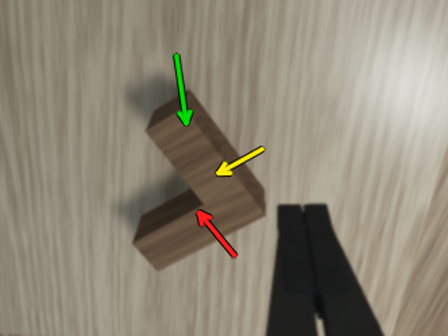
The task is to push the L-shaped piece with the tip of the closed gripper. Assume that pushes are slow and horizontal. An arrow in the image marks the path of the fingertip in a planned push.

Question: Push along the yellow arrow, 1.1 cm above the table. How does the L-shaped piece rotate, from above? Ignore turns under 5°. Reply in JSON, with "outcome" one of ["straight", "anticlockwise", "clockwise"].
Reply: {"outcome": "straight"}

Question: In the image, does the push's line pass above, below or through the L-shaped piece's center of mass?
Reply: Through it

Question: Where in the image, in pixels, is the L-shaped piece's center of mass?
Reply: (199, 187)

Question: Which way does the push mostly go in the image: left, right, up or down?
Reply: left

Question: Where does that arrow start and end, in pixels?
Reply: From (262, 149) to (218, 173)
